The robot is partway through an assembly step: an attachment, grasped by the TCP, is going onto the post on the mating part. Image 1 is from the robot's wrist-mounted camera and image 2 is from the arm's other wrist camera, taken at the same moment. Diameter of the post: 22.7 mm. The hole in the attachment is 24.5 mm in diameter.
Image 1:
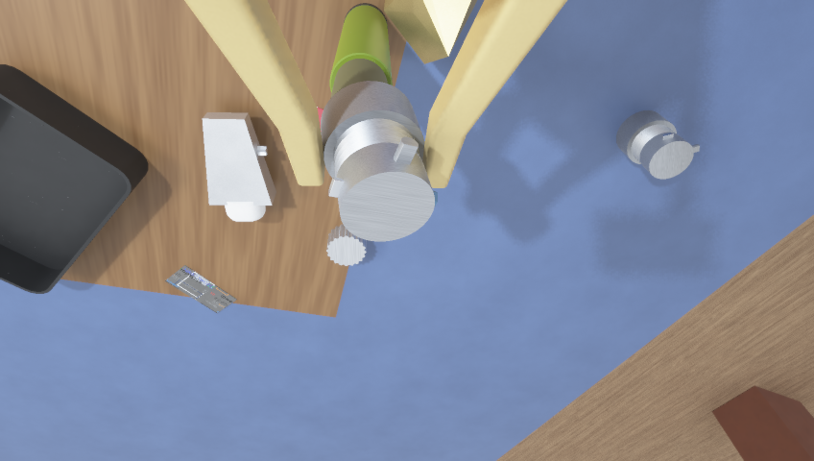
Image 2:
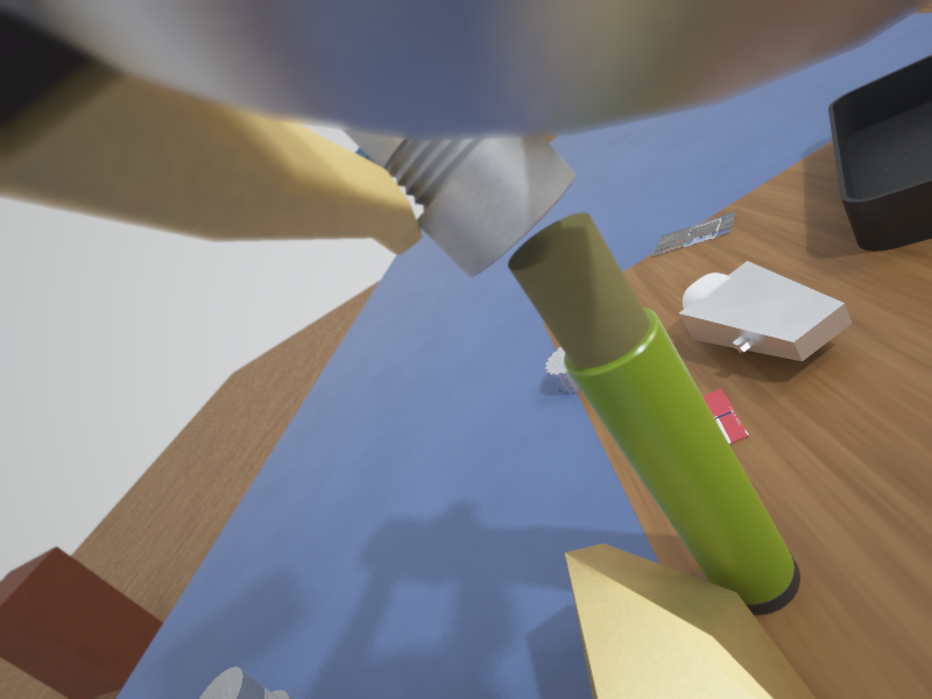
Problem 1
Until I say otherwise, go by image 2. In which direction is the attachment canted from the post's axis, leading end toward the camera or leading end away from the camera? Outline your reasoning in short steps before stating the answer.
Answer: If it were straight, the attachment would be seen about 75° from end-on
It's seen about 83° from end-on
Its rear end leans 83 - 75 = 8° away from the camera, so its leading end points toward the camera
=> Toward
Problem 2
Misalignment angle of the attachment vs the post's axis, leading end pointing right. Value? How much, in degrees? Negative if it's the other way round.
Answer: 10
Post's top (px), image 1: (358, 114)
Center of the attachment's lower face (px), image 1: (368, 124)
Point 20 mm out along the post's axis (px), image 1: (357, 138)
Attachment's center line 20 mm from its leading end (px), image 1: (376, 158)
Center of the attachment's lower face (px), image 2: (520, 226)
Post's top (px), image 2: (547, 241)
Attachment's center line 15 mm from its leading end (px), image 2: (476, 179)
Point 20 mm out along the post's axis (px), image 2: (503, 169)
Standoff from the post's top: 6.7 mm
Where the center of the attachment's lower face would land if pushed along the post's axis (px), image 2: (534, 249)
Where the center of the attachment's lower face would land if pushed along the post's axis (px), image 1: (368, 117)
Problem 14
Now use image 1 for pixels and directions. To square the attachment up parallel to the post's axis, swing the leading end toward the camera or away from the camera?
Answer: Away
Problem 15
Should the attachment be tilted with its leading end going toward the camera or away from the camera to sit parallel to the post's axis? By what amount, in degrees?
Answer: 9 degrees away
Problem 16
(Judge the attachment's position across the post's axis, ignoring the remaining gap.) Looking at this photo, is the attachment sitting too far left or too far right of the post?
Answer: It's sitting too far right.
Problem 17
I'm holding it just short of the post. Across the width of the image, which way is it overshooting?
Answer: To the right.
